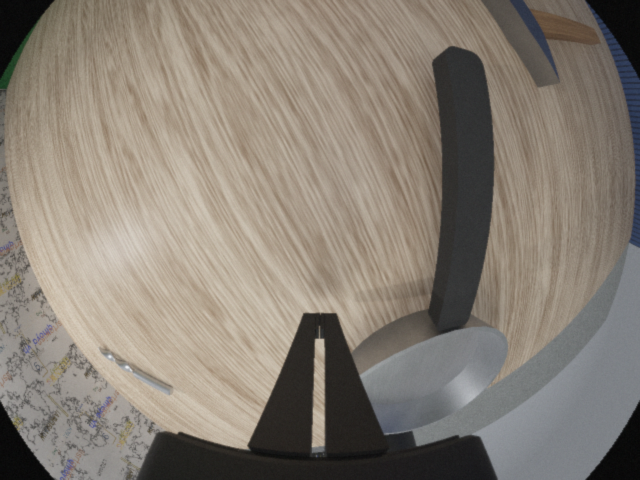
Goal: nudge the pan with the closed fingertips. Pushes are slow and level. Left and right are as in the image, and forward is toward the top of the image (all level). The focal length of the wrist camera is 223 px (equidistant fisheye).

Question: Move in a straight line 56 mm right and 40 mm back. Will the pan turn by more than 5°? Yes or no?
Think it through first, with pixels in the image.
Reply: The push goes from (320, 316) to (401, 357).
In the image, it goes mostly right.
The center of mass is at (423, 366).
The push's line passes through the center of mass.
Pushing right, through the center of mass, slides it with almost no turn.
Answer: No

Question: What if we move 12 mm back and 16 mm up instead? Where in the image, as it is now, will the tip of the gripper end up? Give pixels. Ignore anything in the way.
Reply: (319, 352)

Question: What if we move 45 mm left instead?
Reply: (242, 313)

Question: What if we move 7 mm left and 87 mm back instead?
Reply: (311, 396)
